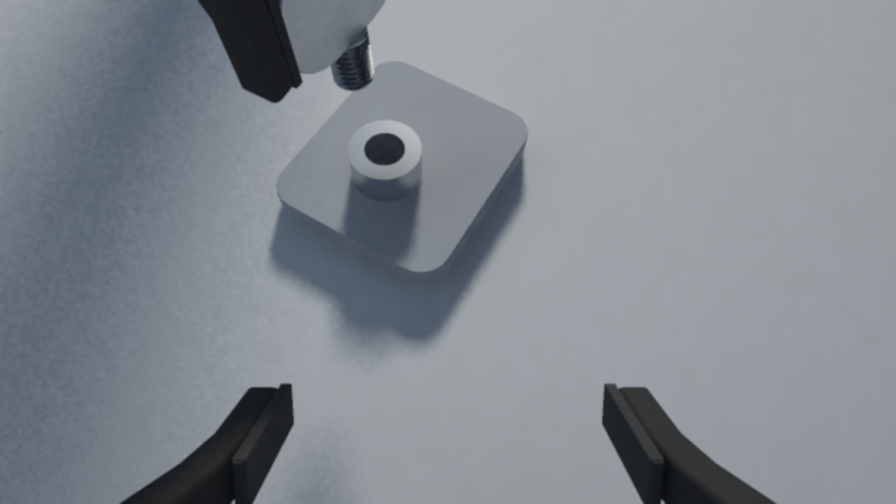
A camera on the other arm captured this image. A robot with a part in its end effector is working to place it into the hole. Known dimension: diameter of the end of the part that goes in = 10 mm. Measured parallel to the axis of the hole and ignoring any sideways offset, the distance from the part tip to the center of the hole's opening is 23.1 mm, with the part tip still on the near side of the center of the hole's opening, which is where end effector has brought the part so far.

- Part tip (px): [353, 76]
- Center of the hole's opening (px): [384, 149]
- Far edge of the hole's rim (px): [382, 133]
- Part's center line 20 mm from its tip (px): [341, 8]
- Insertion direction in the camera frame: [-0.03, 0.46, 0.88]
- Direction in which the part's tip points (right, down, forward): [-0.02, 0.43, 0.90]
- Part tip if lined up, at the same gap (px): [378, 88]
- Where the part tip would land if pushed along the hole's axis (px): [362, 137]
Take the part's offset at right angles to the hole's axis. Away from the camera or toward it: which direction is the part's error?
Away from the camera.
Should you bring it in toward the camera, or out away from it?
In toward the camera
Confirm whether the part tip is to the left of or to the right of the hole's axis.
Left
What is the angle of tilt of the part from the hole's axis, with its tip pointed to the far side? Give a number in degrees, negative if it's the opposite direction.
2
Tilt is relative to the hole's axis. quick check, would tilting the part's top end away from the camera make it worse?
no
